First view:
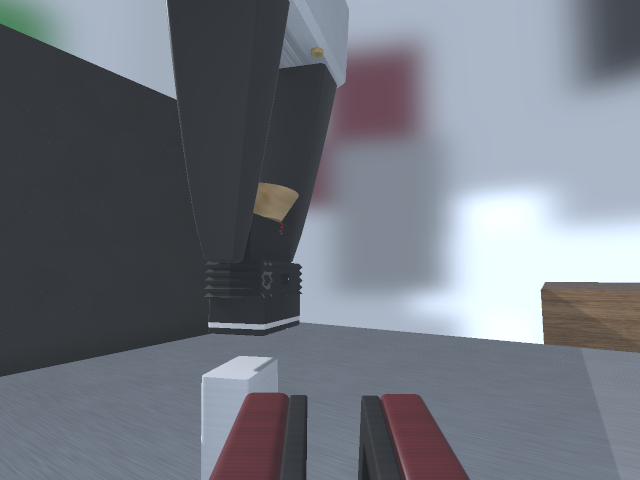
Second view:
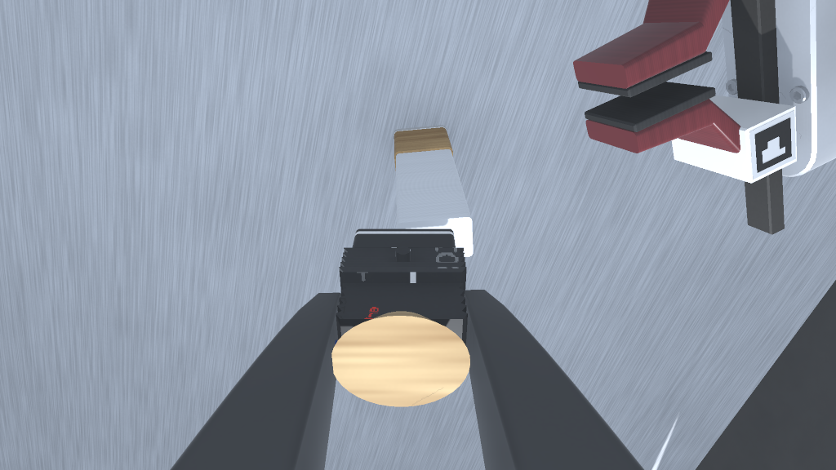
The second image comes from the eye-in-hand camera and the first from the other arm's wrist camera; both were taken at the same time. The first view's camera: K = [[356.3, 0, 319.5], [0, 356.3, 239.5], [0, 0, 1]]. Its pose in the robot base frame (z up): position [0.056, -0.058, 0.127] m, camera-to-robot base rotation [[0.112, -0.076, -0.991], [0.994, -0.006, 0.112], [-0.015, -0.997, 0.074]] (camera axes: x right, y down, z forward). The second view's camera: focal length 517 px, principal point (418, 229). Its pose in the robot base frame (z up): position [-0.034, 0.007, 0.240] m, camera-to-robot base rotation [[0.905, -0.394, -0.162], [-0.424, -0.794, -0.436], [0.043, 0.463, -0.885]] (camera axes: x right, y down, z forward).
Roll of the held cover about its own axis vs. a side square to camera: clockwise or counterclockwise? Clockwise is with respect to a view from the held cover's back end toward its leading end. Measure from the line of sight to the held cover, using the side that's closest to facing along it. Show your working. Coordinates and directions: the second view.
Across its leading end, its midline runs from (357, 257) to (452, 257)
Square to the camera, that would run from (357, 255) to (452, 259)
So it's rolled about 3° counterclockwise
=> Counterclockwise
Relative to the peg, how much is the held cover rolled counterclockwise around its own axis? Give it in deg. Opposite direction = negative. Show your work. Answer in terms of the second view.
Across its leading end, its midline runs from (357, 257) to (452, 257)
Matched to the peg, that would run from (357, 260) to (452, 254)
So it's rolled about 5° clockwise
=> -5
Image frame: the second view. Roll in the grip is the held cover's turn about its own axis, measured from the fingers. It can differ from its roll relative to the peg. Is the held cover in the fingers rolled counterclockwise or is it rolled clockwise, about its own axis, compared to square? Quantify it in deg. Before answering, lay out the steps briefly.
Across its leading end, its midline runs from (357, 257) to (452, 257)
Square in the fingers, that would run from (357, 257) to (452, 257)
So it's rolled about 0°
=> 0°
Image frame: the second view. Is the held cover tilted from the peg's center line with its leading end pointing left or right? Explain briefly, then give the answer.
Leading end at (405, 257)
30 mm back along its center line: (402, 319)
If it were straight, that would be at (407, 319)
The difference has a component of 5.0 px left
At about 4.03 px/mm, that's 5.0 / 4.03 = 1.2 mm
Its back end leans asin(1.2 / 30) = 2° that way, so its leading end points right
=> Right
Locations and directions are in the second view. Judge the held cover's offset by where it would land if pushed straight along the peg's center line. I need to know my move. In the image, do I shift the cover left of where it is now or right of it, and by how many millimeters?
Right of it, 9.9 mm
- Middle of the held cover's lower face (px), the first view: (257, 328)
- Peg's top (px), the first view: (242, 366)
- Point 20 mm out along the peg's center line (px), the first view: (242, 300)
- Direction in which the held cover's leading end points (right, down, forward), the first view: [0.00, 0.99, -0.11]
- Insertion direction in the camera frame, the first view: [0.01, 1.00, -0.07]
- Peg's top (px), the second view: (435, 240)
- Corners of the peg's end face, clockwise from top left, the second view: (396, 223), (471, 216), (473, 256), (400, 262)
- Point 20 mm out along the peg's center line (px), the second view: (440, 274)
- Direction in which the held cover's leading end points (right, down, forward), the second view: [0.00, -0.47, 0.89]
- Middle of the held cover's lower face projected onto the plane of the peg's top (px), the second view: (404, 241)
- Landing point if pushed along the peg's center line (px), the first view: (257, 358)
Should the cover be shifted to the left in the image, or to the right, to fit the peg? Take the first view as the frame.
It should be shifted to the left.
